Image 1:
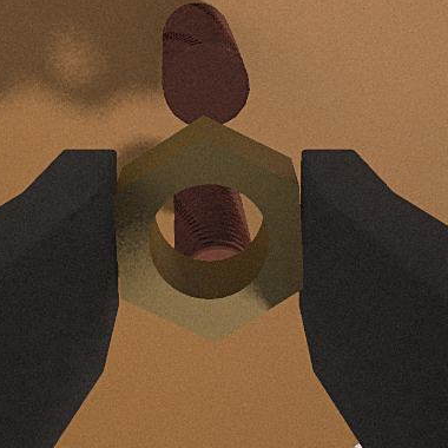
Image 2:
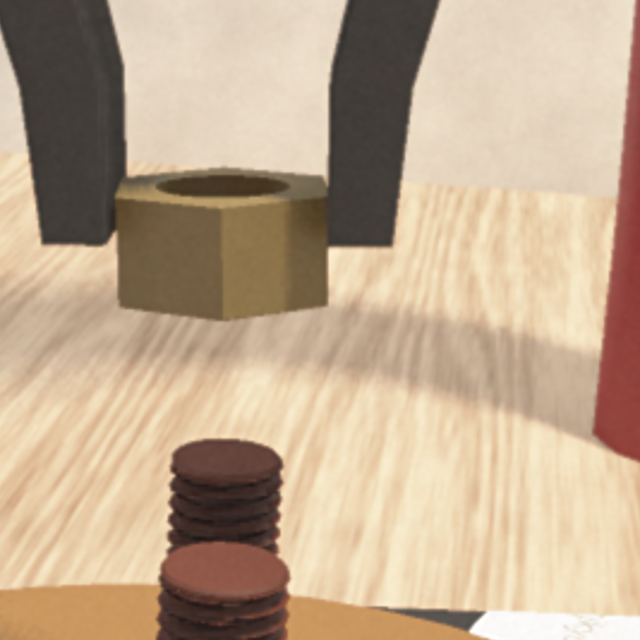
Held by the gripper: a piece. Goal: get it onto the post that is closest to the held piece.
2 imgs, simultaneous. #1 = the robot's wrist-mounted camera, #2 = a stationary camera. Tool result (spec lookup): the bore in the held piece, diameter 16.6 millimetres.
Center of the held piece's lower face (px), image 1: [209, 209]
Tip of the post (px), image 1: [206, 87]
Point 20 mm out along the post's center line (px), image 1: [212, 117]
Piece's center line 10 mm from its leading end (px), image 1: [209, 232]
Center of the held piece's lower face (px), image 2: [223, 294]
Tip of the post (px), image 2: [227, 455]
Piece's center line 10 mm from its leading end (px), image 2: [223, 215]
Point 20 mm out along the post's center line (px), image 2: [233, 314]
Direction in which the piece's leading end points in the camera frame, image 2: [0.00, 0.95, 0.32]
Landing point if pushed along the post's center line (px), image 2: [215, 488]
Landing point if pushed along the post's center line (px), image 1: [202, 155]
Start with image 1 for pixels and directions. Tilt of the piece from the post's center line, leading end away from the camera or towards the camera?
Away
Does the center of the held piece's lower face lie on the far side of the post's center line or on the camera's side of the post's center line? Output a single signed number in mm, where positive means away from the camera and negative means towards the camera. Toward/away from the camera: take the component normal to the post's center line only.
12.5
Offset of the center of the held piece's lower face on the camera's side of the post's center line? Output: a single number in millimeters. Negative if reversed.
-12.5
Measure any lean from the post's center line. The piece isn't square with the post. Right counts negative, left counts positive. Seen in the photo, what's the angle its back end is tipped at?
3°
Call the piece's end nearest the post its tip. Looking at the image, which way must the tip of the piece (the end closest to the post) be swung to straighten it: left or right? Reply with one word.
left
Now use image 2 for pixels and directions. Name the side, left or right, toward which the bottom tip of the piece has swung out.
right
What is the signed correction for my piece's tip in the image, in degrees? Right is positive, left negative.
-3°
